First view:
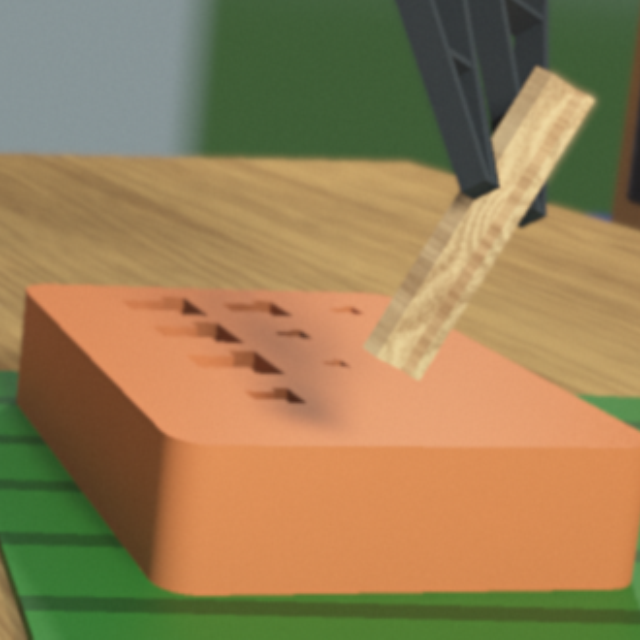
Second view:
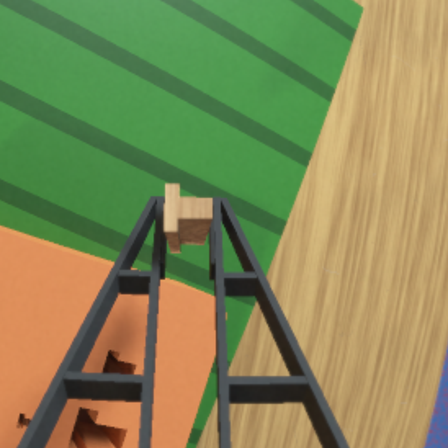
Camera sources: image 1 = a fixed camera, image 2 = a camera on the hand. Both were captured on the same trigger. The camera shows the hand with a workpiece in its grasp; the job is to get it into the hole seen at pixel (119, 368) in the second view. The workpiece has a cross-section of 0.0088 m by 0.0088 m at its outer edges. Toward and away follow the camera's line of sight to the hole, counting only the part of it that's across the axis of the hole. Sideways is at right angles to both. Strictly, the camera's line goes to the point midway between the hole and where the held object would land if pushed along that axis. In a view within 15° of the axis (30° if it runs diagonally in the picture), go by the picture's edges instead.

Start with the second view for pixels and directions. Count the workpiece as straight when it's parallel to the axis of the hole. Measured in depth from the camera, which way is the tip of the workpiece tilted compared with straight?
Away from the camera
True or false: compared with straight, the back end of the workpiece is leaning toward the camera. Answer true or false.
true
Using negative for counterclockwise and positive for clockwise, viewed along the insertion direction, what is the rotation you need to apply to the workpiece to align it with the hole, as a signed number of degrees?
+15°
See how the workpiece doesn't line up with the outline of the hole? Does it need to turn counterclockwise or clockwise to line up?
clockwise
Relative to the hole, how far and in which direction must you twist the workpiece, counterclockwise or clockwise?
Twist it 15° clockwise.
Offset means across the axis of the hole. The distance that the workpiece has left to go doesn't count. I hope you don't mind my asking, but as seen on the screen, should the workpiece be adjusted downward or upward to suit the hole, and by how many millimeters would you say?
Downward, 42.6 mm
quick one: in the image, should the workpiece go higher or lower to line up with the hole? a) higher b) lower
b
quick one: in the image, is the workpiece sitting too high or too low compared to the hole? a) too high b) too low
a
